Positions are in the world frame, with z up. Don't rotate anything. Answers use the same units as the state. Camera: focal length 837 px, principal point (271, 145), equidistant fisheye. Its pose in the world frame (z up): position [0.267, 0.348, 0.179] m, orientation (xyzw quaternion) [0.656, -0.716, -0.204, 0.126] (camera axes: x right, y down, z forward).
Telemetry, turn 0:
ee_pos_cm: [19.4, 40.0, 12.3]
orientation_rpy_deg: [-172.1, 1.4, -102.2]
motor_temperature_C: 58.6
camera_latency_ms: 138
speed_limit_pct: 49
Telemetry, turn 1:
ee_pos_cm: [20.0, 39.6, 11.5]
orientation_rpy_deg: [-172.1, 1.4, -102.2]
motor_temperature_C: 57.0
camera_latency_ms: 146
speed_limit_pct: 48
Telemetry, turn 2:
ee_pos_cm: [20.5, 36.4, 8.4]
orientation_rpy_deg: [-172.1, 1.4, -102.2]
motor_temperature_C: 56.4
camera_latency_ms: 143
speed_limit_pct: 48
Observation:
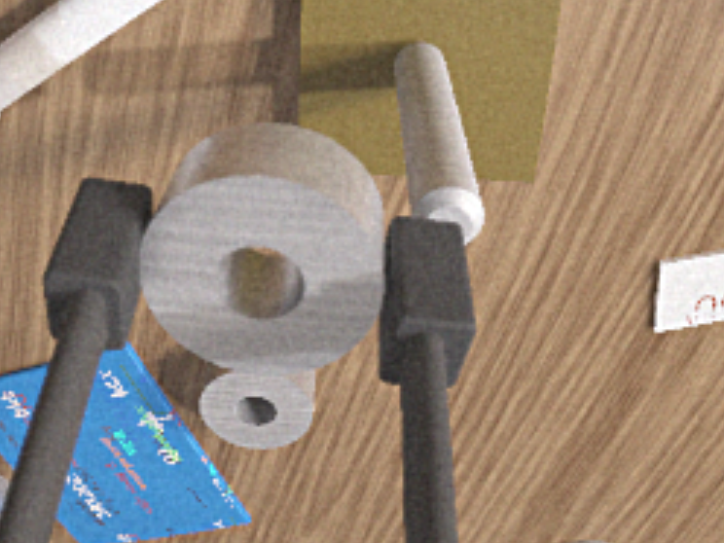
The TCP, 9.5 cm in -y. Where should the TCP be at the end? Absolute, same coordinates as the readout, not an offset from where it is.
[20.5, 26.9, 8.4]
